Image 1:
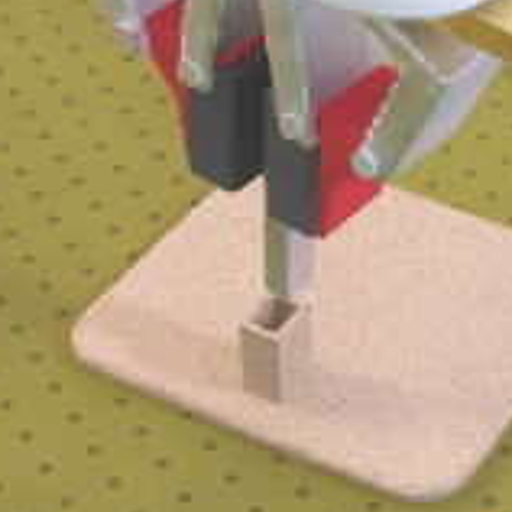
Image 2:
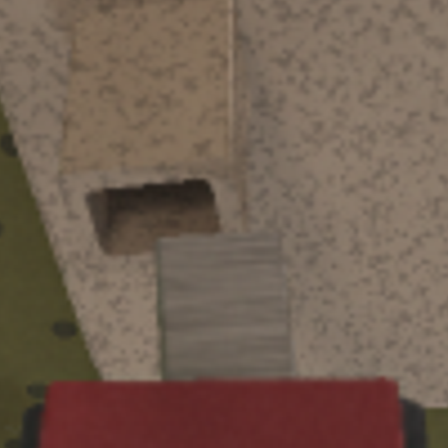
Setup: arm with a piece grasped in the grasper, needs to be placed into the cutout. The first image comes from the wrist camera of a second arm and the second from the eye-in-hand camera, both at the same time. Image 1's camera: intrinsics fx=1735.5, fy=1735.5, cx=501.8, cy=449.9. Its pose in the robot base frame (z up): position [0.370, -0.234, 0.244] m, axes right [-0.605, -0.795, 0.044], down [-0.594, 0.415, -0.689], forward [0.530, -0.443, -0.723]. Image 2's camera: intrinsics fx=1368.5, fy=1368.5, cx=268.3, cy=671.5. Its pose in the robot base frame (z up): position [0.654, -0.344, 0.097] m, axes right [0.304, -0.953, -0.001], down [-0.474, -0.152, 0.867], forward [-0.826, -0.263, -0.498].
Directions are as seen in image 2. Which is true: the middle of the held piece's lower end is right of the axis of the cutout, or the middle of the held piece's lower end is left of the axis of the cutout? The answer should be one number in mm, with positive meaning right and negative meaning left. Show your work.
Leading end at (219, 266), cutout at (155, 219)
Gap along the axis ≈ 4.6 mm
Pushed straight in, it lands at (221, 220)
Its miss has a component of 65.8 px right
Scale that way ≈ 14.24 px/mm
Offset = 65.8 / 14.24 = 4.6 mm
Answer: 4.6
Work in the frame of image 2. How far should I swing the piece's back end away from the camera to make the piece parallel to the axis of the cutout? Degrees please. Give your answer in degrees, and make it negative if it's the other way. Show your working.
If it were straight, the piece would be seen about 44° from end-on
It's seen about 43° from end-on
Its back end leans 44 - 43 = 1° toward the camera, so its leading end points away from the camera
Answer: 1
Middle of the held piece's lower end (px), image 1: (289, 283)
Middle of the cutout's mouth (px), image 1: (274, 314)
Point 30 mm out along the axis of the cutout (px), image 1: (265, 188)
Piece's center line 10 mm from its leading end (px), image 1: (289, 240)
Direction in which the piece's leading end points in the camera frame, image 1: [-0.08, 0.73, 0.67]
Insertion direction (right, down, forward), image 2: [0.00, -0.87, 0.50]
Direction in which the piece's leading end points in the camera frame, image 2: [-0.08, -0.86, 0.50]
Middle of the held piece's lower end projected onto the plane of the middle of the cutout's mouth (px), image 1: (290, 301)
